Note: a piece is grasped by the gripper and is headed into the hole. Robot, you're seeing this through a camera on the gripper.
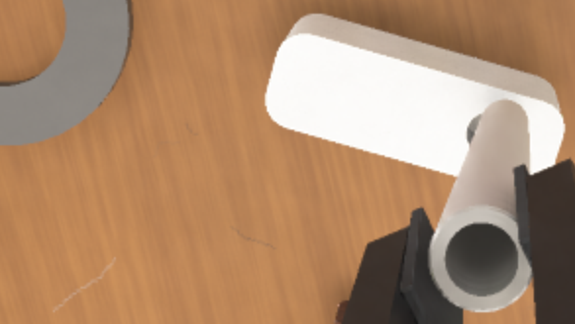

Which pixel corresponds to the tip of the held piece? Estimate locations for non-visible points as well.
x=504, y=123
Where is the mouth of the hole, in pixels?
x=490, y=134
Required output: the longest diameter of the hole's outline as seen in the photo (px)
48 px
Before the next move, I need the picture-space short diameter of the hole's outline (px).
46 px
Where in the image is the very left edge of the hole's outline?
x=466, y=136
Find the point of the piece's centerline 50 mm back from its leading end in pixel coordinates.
x=499, y=151
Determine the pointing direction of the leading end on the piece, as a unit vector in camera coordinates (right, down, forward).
[0.05, -0.02, 1.00]
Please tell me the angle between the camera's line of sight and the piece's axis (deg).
5 degrees
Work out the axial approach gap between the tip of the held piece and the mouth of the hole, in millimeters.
7 mm
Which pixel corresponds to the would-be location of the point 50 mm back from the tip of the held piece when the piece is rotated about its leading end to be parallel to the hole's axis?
x=514, y=211
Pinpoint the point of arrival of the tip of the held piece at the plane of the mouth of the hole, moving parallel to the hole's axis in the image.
x=503, y=114
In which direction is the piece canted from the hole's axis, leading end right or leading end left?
right
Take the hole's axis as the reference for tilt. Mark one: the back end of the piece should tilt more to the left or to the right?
right
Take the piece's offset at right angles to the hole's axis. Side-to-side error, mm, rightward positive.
3 mm
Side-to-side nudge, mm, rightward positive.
-3 mm
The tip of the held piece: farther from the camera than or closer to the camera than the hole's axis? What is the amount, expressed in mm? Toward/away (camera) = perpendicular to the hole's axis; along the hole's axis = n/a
closer, 4 mm
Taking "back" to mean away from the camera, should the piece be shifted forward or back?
back
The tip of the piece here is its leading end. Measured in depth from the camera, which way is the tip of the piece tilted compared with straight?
Away from the camera
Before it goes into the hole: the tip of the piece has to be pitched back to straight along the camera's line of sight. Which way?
Toward the lens
